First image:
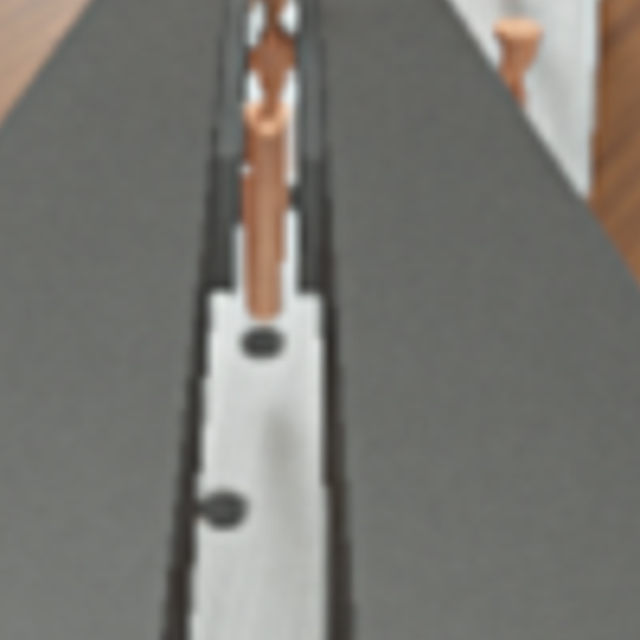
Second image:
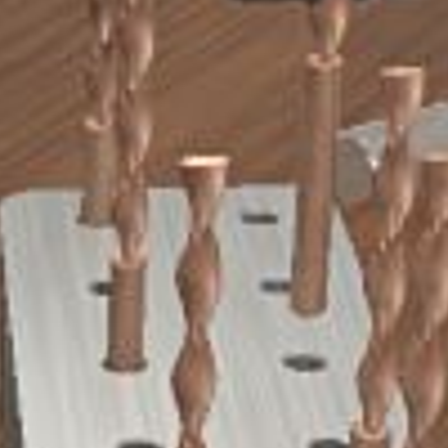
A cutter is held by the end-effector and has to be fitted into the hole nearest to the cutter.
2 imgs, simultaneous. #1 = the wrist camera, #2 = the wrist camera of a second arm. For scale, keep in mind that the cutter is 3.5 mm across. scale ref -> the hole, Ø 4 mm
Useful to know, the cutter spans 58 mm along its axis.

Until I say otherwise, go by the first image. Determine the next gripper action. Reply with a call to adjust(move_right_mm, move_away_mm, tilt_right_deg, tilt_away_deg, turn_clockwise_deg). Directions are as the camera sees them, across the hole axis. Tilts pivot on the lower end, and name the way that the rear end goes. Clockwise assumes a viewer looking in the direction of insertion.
adjust(-0.1, 0.1, 0, 0, 0)

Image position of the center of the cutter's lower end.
(264, 308)

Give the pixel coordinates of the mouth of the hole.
(262, 341)

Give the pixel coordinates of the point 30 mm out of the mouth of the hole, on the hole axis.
(267, 122)

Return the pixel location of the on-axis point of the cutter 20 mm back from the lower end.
(267, 161)

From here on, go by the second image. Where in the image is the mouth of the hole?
(304, 361)

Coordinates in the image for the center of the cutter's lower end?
(307, 311)

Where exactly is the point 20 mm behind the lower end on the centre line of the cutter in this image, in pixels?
(321, 119)

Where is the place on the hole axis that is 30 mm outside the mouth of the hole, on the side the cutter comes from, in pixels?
(325, 72)

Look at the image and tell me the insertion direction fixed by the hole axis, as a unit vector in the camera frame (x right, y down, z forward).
[0.03, 0.87, 0.49]

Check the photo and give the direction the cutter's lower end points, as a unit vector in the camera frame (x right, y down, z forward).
[0.03, 0.87, 0.49]

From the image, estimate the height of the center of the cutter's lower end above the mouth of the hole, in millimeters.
5

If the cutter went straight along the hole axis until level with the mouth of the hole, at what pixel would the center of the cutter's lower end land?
(303, 360)

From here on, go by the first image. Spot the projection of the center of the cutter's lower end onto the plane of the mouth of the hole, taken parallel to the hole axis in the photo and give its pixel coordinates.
(263, 342)
